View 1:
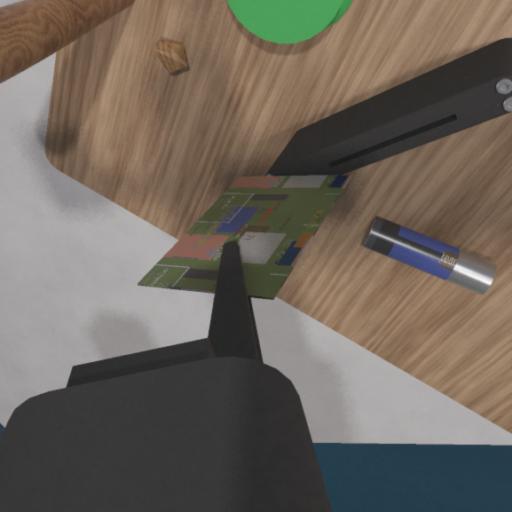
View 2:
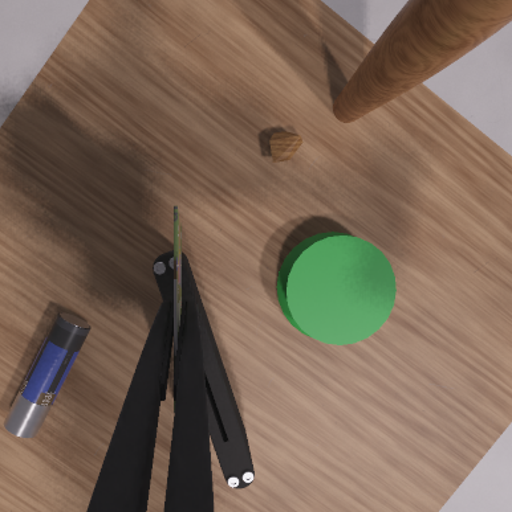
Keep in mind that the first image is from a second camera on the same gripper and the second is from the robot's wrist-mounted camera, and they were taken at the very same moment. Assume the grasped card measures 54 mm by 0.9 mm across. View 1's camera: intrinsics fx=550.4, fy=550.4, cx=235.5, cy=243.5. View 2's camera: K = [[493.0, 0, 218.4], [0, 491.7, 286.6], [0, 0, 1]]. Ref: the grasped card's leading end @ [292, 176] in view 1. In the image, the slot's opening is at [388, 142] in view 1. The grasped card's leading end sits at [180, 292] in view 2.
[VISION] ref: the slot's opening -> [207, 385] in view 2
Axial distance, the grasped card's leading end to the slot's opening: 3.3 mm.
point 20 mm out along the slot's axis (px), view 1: [378, 165]
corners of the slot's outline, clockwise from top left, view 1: [328, 163], [455, 113], [457, 119], [330, 167]
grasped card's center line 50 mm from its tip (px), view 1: [245, 235]
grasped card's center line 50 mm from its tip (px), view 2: [178, 300]
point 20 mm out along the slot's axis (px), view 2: [207, 400]
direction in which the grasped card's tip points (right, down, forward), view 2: [-0.06, -0.04, 1.00]
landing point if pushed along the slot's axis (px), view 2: [181, 291]
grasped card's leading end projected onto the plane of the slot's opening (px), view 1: [295, 172]
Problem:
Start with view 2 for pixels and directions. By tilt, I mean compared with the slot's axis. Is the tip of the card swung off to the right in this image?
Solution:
No.
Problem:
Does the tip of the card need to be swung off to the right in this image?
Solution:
Yes.
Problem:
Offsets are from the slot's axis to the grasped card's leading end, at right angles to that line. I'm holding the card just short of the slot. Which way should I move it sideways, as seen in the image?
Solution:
Right.
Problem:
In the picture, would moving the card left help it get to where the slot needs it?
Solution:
No
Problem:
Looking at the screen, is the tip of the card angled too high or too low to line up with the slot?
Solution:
Too low
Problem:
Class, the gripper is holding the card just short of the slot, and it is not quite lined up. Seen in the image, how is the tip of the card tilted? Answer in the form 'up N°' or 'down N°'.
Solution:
down 3°
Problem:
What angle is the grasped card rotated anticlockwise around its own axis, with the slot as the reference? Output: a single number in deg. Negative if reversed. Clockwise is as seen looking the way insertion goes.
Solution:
-19
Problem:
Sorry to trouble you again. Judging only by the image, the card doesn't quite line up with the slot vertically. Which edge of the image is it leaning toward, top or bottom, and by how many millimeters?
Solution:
Top, 42.7 mm
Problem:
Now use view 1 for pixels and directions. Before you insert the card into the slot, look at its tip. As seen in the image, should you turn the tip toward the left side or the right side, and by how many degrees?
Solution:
The left side, 4 degrees
